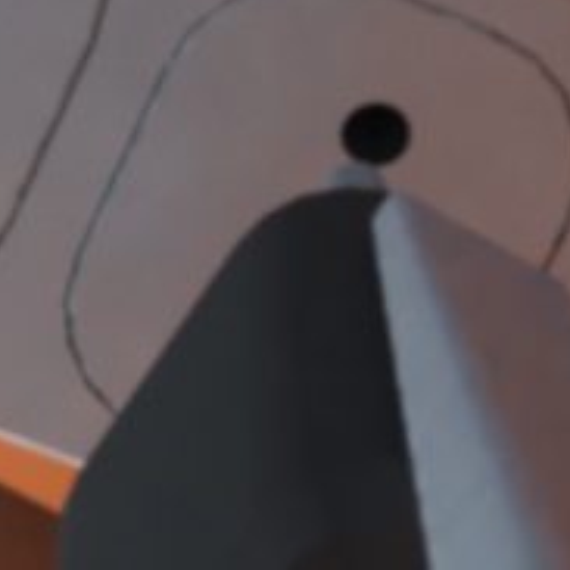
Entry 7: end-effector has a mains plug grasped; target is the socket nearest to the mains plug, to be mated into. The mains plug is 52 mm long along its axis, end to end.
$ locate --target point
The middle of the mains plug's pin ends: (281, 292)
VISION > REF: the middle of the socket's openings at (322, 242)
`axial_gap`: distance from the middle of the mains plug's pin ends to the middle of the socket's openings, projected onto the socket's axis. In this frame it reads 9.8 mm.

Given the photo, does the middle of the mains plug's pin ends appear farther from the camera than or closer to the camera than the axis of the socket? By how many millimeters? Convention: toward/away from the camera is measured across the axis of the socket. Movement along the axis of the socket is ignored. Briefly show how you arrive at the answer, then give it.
Tip at (281, 292), socket at (322, 242)
Gap along the axis ≈ 9.8 mm
Pushed straight in, it lands at (274, 227)
Its miss has a component of 20.8 px closer to the camera
Scale that way ≈ 12.15 px/mm
Offset = 20.8 / 12.15 = 1.7 mm
Answer: 1.7 mm closer
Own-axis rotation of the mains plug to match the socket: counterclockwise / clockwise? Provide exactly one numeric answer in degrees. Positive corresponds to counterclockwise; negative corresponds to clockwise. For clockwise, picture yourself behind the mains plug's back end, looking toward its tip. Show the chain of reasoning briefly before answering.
Across its tip, its midline runs from (256, 278) to (306, 307)
Matched to the socket, that would run from (254, 281) to (309, 303)
So it's rolled about 8° clockwise
Answer: 8
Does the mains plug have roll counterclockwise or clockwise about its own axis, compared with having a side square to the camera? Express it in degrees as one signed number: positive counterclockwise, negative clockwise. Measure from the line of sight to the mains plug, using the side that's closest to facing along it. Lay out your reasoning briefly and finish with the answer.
Across its tip, its midline runs from (256, 278) to (306, 307)
Square to the camera, that would run from (252, 294) to (311, 291)
So it's rolled about 36° clockwise
Answer: -36
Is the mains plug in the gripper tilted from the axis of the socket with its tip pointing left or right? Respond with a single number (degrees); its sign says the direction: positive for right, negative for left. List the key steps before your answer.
Tip at (281, 292)
30 mm back along its center line: (298, 534)
If it were straight, that would be at (309, 545)
The difference has a component of 9.4 px left
At about 17.02 px/mm, that's 9.4 / 17.02 = 0.6 mm
Its back end leans asin(0.6 / 30) = 1° that way, so its tip points right
Answer: 1
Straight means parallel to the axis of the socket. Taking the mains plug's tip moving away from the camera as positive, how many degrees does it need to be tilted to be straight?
-2°
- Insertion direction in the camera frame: [0.01, -0.28, 0.96]
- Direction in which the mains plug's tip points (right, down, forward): [0.03, -0.26, 0.97]
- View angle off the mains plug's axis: 28°
